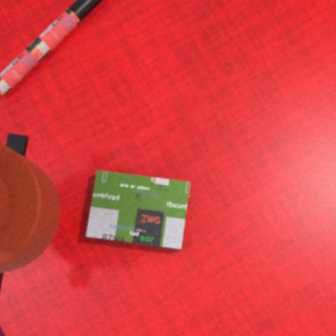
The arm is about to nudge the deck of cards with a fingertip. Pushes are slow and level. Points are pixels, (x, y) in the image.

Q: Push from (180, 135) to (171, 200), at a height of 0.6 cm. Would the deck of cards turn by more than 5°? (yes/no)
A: yes
